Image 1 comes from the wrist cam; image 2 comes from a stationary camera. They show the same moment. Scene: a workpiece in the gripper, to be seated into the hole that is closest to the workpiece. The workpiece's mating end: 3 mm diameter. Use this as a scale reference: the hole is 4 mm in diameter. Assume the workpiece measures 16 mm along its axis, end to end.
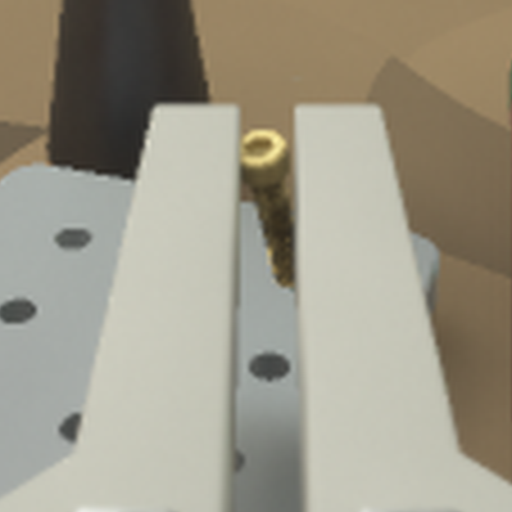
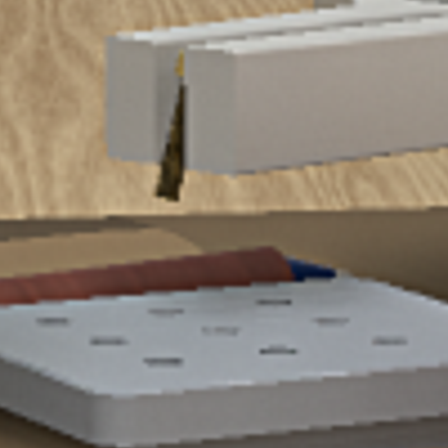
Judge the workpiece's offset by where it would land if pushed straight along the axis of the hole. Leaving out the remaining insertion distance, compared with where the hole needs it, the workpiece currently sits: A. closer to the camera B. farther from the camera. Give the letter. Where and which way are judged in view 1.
A

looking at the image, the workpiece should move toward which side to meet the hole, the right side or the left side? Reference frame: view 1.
the left side

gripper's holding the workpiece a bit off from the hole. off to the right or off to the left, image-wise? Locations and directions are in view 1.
to the right

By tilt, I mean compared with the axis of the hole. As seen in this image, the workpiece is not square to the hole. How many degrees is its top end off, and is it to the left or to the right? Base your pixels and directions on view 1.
10 degrees, to the left

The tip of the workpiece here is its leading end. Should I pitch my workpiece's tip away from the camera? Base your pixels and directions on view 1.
No.

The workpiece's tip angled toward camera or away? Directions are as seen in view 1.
away

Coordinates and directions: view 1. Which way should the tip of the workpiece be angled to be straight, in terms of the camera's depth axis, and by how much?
Toward the camera, 11°
